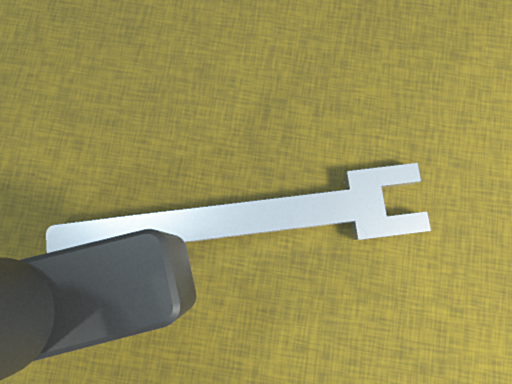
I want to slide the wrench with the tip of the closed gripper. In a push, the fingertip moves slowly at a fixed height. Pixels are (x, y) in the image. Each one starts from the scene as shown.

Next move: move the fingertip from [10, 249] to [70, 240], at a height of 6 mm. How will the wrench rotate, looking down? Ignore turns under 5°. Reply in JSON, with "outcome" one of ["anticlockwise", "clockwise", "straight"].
{"outcome": "straight"}

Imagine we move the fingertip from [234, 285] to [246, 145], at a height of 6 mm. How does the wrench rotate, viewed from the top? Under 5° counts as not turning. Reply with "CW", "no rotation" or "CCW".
CW

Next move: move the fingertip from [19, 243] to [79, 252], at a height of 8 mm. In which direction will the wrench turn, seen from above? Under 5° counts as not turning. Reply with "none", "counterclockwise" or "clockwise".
none
